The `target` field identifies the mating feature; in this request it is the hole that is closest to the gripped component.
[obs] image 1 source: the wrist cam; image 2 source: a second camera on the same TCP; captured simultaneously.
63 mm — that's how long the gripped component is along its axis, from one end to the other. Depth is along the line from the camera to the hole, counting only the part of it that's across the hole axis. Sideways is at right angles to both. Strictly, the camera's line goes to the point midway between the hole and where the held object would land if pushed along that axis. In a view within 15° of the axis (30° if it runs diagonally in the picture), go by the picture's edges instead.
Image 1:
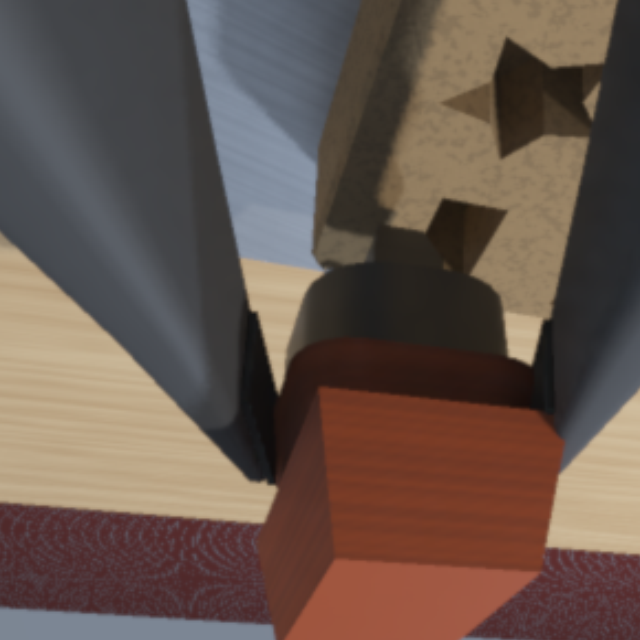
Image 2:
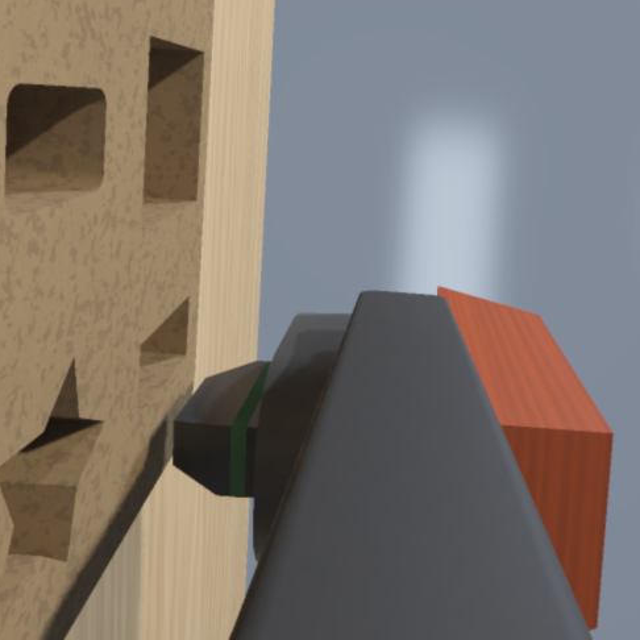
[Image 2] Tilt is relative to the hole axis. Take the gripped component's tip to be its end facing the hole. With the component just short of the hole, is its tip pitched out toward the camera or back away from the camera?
Back away from the camera

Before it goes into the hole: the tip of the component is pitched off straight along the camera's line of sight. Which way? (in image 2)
Away from the lens

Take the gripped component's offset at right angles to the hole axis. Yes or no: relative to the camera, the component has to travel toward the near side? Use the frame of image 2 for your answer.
Yes

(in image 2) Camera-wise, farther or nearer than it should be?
Farther

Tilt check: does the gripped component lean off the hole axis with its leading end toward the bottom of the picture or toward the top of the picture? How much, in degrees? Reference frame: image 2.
Down, 1°

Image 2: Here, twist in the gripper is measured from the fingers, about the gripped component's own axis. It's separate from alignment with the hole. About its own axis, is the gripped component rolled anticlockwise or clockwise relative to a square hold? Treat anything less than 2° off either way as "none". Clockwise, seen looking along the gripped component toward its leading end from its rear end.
Clockwise
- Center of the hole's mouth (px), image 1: (453, 244)
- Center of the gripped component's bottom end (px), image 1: (389, 255)
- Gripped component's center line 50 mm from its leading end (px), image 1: (393, 533)
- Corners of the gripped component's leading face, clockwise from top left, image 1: (379, 223), (422, 230), (398, 283), (357, 278)
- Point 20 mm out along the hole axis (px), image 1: (452, 346)
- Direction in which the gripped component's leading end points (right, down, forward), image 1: [-0.03, -0.92, 0.39]
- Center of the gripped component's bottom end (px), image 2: (190, 418)
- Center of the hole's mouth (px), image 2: (166, 350)
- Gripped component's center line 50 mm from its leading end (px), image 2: (485, 434)
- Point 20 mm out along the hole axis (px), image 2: (285, 358)
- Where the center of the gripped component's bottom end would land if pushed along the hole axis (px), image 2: (162, 416)
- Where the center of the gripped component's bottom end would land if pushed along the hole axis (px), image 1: (390, 231)
